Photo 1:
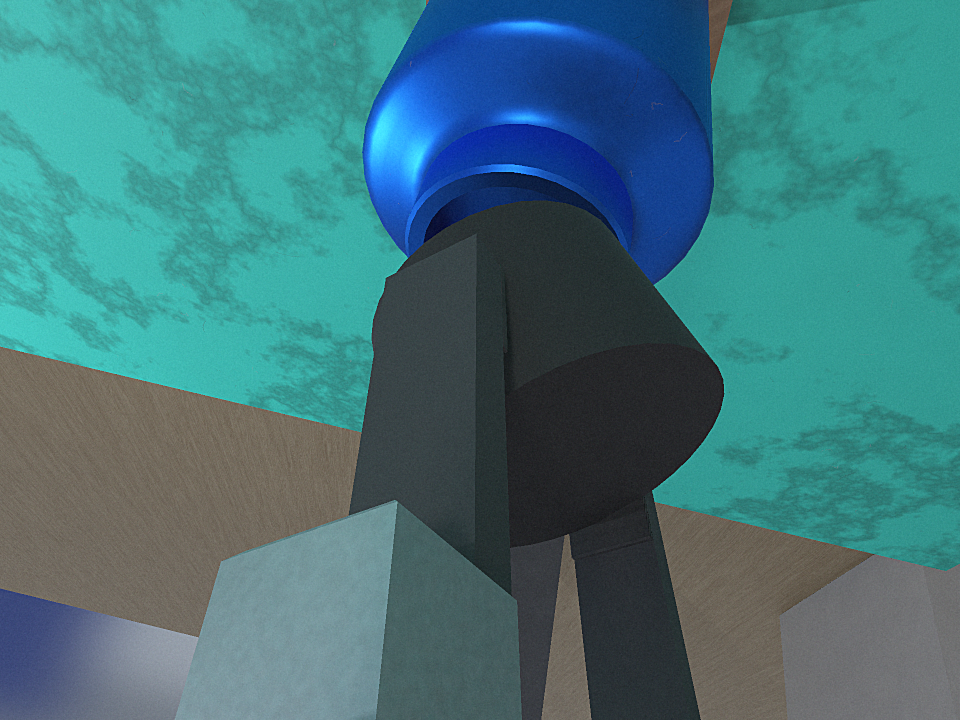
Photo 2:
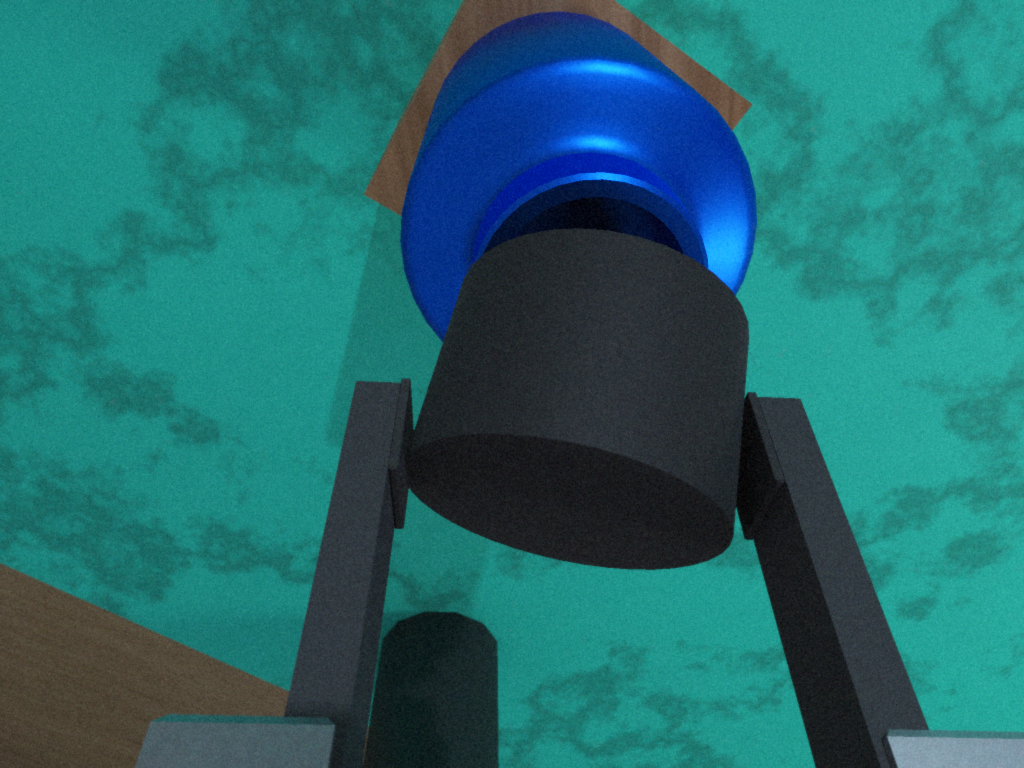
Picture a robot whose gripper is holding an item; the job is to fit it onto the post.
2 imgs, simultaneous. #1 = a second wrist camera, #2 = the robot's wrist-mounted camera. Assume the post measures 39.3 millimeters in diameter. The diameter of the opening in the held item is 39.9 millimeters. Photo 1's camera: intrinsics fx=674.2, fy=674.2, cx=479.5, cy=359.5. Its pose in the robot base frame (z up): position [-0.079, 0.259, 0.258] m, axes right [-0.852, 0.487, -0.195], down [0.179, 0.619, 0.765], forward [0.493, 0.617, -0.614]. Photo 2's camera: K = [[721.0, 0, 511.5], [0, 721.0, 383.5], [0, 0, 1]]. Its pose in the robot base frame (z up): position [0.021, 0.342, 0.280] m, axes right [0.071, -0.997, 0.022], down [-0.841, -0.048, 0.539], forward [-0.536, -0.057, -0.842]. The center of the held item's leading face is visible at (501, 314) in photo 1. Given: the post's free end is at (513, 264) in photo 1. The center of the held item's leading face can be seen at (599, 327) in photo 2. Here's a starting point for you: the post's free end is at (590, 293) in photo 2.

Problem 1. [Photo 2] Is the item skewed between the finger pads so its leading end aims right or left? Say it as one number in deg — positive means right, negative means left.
12
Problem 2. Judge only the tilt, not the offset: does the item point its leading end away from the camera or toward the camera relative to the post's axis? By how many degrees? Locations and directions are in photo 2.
toward, 23 deg
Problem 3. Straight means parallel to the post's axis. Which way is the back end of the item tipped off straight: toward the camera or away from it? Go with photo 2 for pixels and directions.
The back end is tipped away from the camera.
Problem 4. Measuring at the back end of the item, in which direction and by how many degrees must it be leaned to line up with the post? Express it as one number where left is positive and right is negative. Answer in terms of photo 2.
-21°
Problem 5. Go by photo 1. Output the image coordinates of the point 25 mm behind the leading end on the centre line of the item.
(565, 432)
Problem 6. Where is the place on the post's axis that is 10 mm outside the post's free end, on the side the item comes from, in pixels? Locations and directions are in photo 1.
(503, 305)
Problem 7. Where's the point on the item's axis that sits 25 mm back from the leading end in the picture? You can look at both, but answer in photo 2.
(568, 479)
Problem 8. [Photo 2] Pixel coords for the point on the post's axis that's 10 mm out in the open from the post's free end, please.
(597, 321)
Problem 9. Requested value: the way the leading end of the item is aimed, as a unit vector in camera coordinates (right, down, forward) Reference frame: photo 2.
[0.22, -0.85, 0.48]
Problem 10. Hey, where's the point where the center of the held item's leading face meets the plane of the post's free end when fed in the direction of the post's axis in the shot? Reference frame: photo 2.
(590, 293)
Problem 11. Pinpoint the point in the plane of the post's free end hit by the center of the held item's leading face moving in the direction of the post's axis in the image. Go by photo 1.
(513, 264)
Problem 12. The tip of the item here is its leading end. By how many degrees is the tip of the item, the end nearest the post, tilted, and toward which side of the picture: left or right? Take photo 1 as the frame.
30° to the left
